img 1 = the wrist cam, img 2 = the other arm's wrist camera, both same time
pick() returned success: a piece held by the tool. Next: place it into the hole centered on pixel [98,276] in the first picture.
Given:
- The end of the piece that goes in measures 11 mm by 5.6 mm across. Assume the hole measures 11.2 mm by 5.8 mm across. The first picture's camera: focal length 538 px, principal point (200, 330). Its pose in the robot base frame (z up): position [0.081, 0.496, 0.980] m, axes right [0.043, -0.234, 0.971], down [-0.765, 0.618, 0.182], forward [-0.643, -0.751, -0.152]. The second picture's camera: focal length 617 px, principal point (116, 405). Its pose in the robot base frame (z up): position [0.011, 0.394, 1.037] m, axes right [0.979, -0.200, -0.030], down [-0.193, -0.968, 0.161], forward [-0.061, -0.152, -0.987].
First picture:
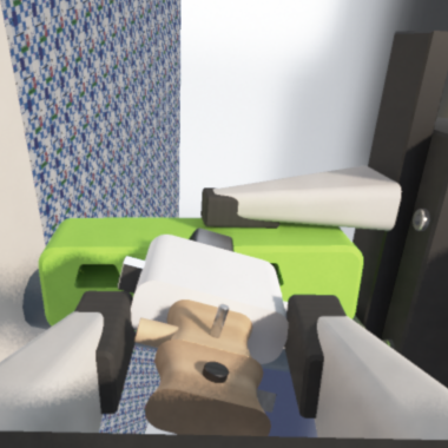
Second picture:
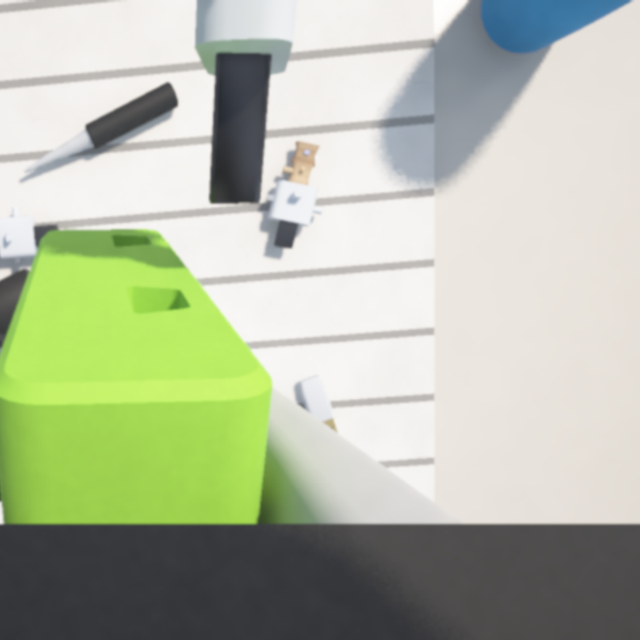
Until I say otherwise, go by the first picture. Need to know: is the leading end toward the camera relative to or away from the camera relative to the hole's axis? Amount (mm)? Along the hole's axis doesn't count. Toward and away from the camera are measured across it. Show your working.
The first picture: leading end at (211, 244), hole at (98, 276)
The second picture: leading end at (235, 202), hole at (131, 240)
Let g be the gap along the axis, d the offset away from the first picture's camera, and s the offset to the right in the first picture
s ≈ 22.9 mm
In the first picture it looks -13.3 mm out along the axis: 0.41 g + 0.89 d - 0.21 s = -13.3
In the second picture it looks 4.2 mm out along the axis: 0.99 g + 0.01 d - 0.16 s = 4.2
Solving: g = 8.1 mm, d = -13.3 mm
So: toward, 13.3 mm

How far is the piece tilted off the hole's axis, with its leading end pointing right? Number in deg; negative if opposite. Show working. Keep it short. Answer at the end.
Leading end at (211, 244)
50 mm back along its center line: (208, 383)
If it were straight, that would be at (234, 385)
The difference has a component of 25.6 px left
At about 8.19 px/mm, that's 25.6 / 8.19 = 3.1 mm
Its rear end leans asin(3.1 / 50) = 4° that way, so its leading end points right
So: 4

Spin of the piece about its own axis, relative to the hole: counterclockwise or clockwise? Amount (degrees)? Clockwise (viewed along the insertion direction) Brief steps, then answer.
Across its leading end, its midline runs from (186, 237) to (235, 251)
Matched to the hole, that would run from (185, 244) to (236, 244)
So it's rolled about 15° clockwise
So: clockwise, 15°

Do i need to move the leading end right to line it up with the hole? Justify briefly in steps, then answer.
Leading end at (211, 244), hole at (98, 276)
Gap along the axis ≈ 8.1 mm
Pushed straight in, it lands at (209, 231)
Its miss has a component of 105.0 px right
Scale that way ≈ 4.58 px/mm
Offset = 105.0 / 4.58 = 22.9 mm
So: no
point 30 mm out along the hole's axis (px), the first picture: (76, 343)
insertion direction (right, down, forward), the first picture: [-0.04, -0.48, 0.88]
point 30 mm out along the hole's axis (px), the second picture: (132, 15)
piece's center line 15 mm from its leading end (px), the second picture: (245, 54)
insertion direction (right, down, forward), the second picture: [0.00, 0.91, 0.41]
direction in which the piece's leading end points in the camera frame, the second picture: [0.00, 0.94, 0.35]
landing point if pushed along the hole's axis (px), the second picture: (230, 272)
